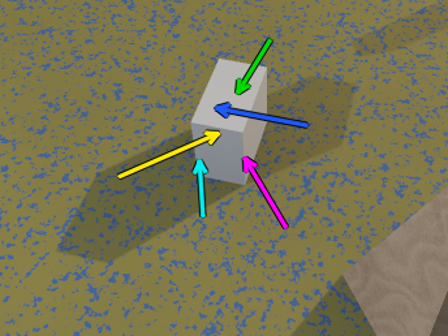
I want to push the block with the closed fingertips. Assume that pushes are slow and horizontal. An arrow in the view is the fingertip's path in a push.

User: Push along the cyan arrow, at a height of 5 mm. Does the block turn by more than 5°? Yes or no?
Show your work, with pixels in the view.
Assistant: The push goes from (203, 215) to (199, 161).
In the view, it goes mostly up.
The center of mass is at (232, 122). Projected to the push's height, it's at (233, 140).
The push's line passes left of the center of mass.
Pushing up, left of the center of mass, turns it clockwise.
Answer: Yes
